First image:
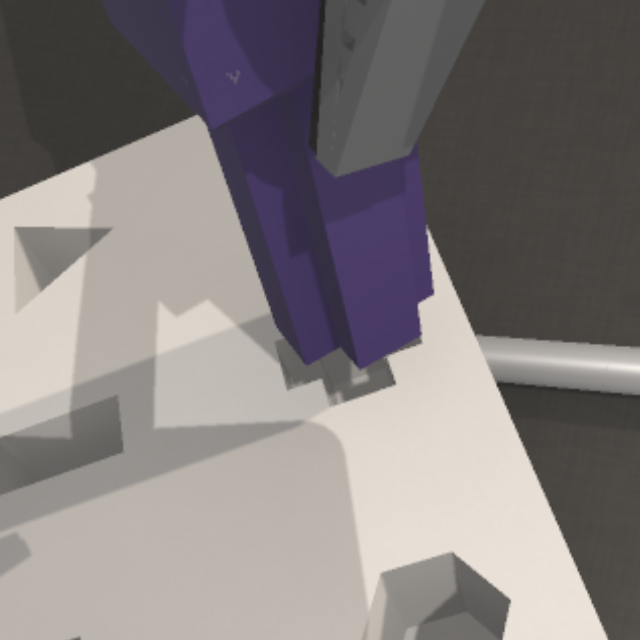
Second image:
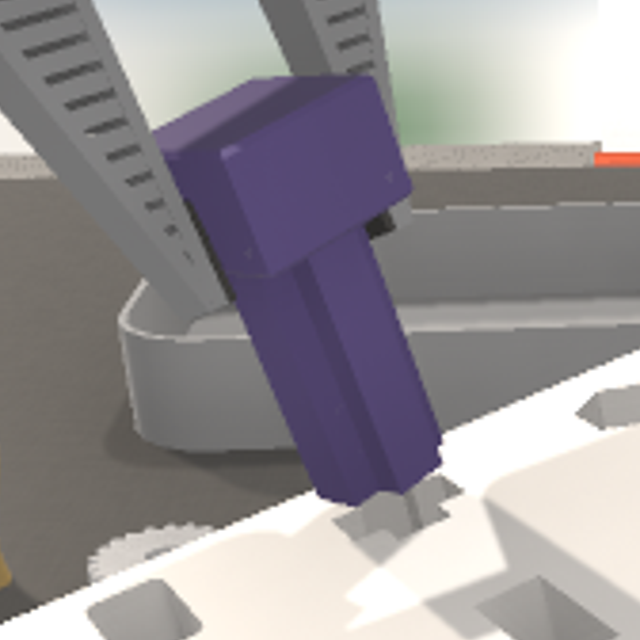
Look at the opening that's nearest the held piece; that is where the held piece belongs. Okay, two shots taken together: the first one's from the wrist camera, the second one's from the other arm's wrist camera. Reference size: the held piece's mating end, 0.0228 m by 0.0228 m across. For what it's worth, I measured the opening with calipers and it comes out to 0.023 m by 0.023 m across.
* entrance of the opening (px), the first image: (345,342)
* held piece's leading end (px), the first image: (353,311)
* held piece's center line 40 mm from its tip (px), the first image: (297,66)
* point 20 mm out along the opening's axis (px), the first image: (316,257)
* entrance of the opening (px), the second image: (398,506)
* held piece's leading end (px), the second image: (382,470)
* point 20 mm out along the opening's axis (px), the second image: (370,408)
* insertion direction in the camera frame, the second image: [0.17, 0.81, 0.56]
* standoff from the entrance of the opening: 0.64 cm
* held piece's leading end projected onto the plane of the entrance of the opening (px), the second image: (391,501)
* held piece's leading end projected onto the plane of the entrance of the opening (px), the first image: (361,336)
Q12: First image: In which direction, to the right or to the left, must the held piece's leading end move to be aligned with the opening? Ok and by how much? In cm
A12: left, 0.27 cm
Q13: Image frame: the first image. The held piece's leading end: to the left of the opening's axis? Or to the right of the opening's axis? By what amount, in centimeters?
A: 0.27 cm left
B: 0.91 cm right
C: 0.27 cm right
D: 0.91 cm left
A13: C
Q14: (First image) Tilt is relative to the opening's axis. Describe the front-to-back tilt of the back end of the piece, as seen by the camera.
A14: Leaning away from the camera
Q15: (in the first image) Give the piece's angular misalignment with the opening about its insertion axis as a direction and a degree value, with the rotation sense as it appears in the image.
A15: anticlockwise 17 deg
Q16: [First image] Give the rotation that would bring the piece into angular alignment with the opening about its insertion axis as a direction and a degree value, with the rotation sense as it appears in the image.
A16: clockwise 17 deg
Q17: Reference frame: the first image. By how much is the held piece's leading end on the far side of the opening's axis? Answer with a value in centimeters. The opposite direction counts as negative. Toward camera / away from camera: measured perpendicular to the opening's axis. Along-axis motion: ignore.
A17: 0.01
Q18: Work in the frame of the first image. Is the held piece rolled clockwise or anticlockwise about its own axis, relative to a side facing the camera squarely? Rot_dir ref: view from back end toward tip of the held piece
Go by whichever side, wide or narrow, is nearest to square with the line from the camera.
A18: anticlockwise
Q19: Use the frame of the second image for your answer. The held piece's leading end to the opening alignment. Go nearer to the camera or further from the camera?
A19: nearer
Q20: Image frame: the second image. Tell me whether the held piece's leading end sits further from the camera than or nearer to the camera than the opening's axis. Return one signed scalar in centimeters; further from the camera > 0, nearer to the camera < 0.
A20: 0.25
